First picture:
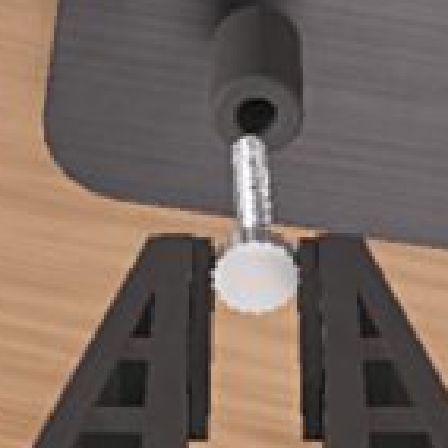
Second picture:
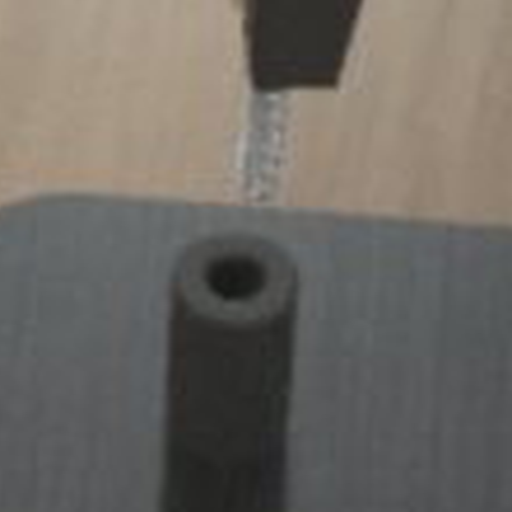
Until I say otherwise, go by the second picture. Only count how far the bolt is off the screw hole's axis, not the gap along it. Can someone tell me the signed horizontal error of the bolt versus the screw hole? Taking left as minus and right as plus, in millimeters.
+1 mm
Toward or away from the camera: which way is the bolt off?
Away from the camera
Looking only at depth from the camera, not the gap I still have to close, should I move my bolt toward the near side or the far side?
Toward the near side.
